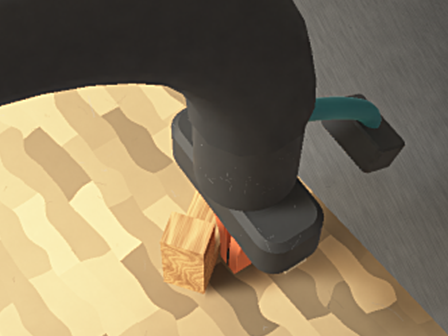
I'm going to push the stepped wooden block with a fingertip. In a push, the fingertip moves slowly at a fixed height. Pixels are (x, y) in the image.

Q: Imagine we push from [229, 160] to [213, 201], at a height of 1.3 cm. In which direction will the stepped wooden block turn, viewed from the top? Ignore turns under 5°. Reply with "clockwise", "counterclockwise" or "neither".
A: neither

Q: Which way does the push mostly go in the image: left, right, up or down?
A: down
